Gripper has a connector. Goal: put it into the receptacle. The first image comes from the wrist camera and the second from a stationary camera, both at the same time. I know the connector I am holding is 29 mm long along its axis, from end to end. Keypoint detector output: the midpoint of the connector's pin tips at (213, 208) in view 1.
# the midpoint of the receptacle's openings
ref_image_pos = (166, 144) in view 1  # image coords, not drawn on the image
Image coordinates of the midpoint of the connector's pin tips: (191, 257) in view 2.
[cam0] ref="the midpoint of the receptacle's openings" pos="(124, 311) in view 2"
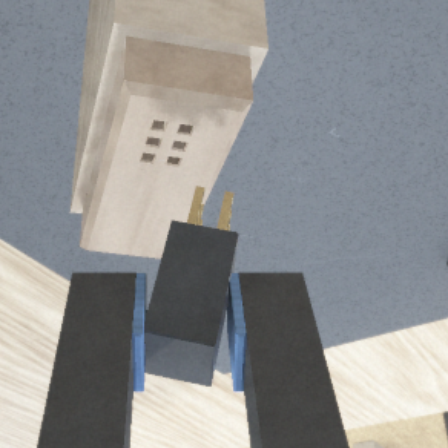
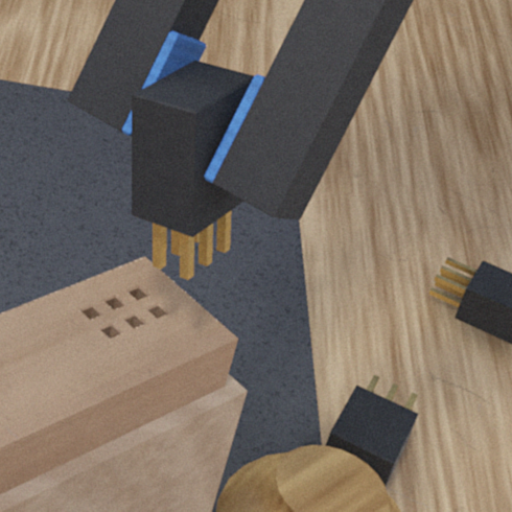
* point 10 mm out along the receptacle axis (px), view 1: (165, 187)
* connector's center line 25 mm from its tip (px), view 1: (184, 335)
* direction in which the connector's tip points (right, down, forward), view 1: [0.22, -0.79, 0.58]
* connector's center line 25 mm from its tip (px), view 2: (194, 112)
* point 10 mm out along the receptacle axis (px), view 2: (135, 264)
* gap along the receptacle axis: 15.8 mm
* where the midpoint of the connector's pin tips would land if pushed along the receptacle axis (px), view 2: (172, 332)
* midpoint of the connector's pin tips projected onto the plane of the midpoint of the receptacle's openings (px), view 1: (211, 138)
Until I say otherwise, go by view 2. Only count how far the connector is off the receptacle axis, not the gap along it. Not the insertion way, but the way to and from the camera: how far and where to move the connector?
2.3 mm farther from the camera
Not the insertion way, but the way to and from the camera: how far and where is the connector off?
2.3 mm too close to the camera
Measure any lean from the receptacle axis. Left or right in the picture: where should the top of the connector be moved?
Right
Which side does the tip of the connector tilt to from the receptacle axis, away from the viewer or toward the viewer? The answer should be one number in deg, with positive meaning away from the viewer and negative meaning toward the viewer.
-6
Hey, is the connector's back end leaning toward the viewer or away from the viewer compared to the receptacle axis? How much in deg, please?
away, 6 degrees
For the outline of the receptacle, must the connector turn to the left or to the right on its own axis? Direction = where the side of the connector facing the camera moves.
left
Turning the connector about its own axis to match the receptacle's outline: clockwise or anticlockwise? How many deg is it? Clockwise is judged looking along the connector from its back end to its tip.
clockwise, 13 degrees
